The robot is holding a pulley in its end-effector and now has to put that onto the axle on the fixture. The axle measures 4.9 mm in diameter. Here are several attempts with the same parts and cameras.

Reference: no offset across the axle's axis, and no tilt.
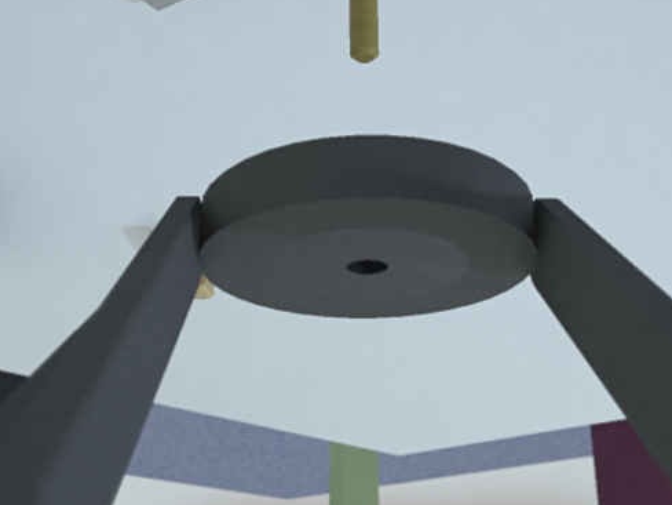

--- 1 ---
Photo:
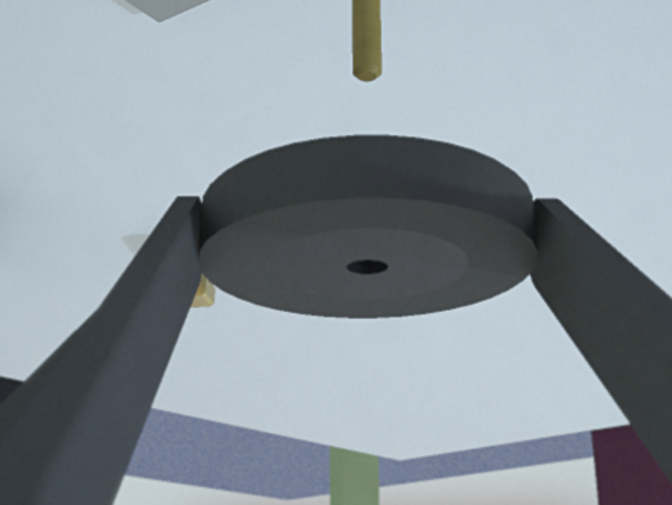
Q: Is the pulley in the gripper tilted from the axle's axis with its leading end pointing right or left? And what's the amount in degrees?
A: 0.1° left
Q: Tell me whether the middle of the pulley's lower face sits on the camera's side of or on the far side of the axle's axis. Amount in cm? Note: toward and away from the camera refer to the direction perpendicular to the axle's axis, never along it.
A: 0.03 cm to the far side
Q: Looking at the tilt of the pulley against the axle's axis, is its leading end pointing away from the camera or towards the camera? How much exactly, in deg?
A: 0.0°
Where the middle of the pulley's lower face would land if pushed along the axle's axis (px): (364, 77)

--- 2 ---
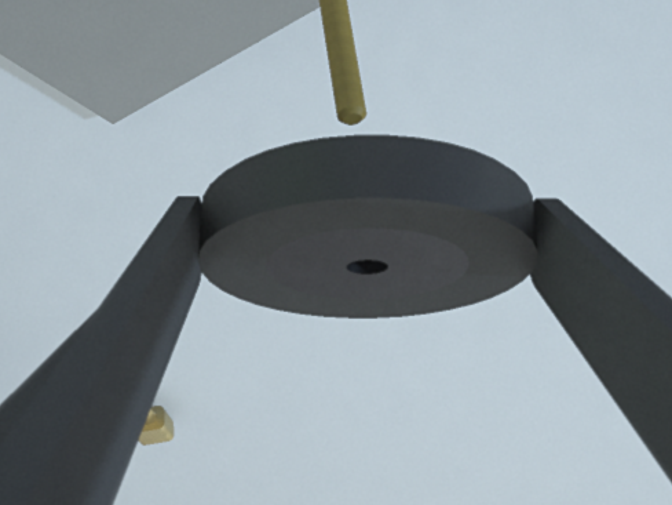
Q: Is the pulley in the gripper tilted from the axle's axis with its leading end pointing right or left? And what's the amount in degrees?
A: 7.8° right
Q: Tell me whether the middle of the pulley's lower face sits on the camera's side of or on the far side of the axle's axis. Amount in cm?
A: 0.14 cm to the far side
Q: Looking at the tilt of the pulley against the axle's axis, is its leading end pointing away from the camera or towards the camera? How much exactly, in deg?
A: 7.6° towards
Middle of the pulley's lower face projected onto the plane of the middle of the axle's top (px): (352, 124)

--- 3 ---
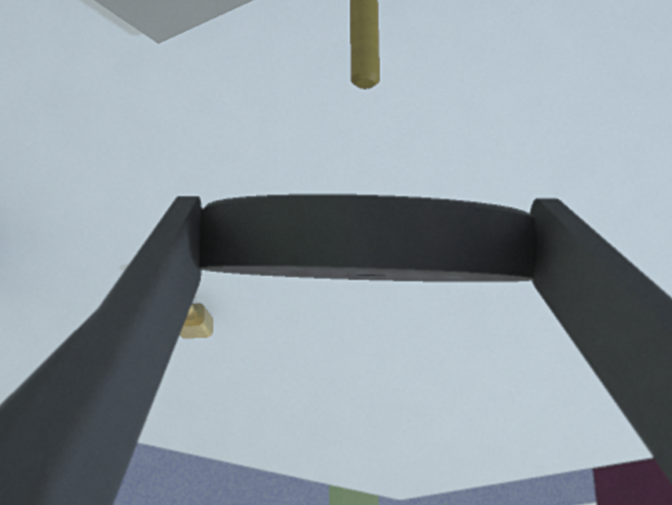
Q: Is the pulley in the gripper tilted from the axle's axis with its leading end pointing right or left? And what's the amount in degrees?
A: 2.7° right
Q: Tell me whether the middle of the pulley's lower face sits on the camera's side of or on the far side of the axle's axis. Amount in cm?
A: 0.02 cm to the camera's side
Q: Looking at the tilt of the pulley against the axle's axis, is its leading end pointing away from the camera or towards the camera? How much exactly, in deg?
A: 20.4° towards
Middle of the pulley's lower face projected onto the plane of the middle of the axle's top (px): (365, 83)

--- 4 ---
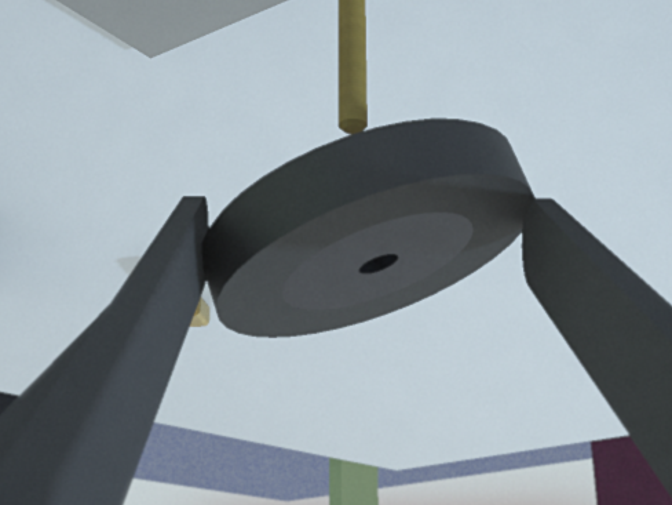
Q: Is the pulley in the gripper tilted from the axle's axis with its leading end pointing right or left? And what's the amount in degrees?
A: 18.7° left
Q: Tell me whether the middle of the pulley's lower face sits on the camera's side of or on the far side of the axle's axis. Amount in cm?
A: 0.46 cm to the camera's side
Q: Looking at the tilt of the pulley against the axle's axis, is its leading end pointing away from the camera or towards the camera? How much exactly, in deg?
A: 0.9° away
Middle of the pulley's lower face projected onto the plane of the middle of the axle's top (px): (356, 116)

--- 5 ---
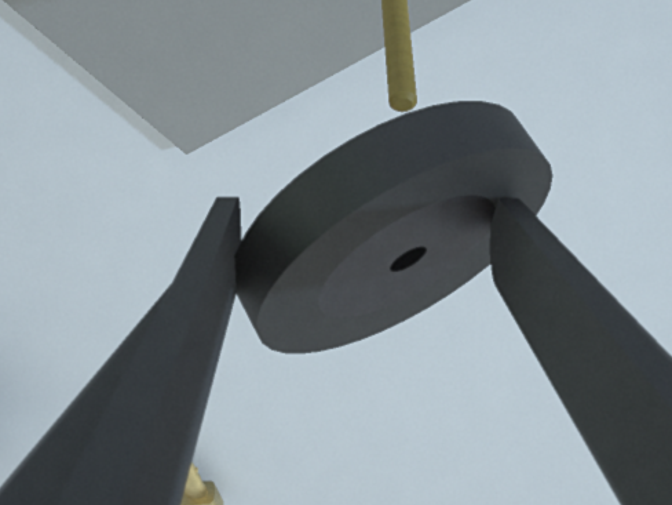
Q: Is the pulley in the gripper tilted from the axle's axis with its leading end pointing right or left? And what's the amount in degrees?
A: 25.3° left
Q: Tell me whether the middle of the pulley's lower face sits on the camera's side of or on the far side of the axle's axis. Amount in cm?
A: 0.05 cm to the camera's side
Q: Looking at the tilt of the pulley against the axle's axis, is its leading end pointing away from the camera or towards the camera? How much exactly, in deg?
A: 14.6° towards
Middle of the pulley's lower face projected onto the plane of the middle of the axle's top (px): (371, 105)

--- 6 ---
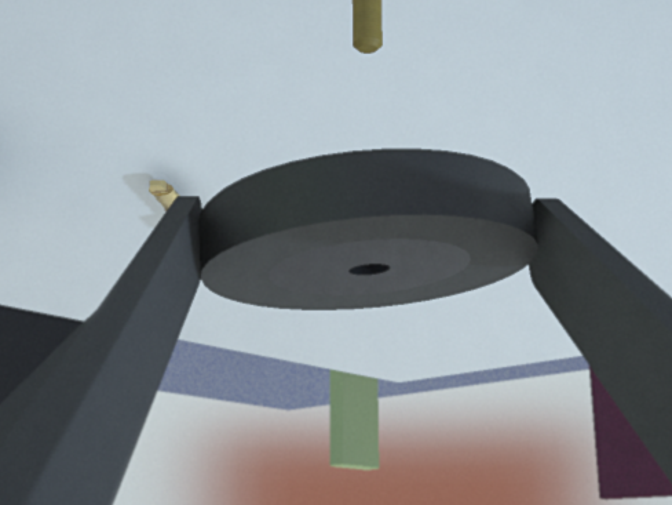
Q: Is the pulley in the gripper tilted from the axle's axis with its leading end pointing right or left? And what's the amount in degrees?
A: 4.4° left
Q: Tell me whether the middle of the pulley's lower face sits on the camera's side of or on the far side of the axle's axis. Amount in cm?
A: 0.16 cm to the far side
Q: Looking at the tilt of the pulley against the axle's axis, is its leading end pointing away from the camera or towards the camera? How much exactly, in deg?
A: 0.2° towards
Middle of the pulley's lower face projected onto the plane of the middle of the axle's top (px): (362, 53)

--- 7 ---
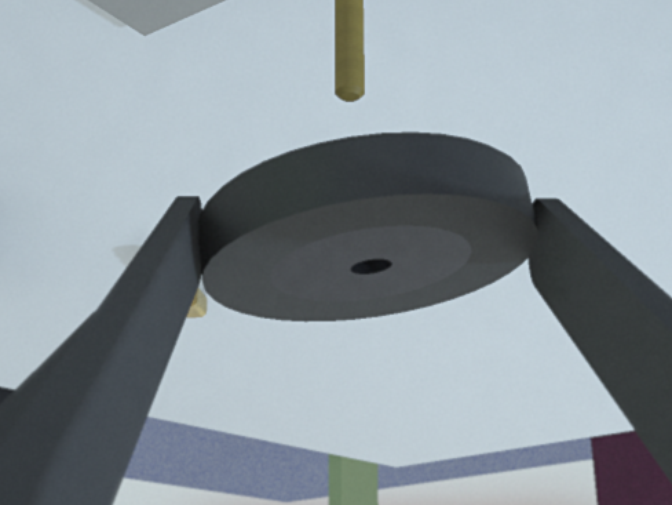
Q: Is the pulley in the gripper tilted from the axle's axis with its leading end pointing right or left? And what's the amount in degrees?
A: 7.1° left
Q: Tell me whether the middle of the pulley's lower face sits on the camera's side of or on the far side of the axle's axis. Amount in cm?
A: 0.21 cm to the far side
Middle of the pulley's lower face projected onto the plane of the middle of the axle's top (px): (361, 103)
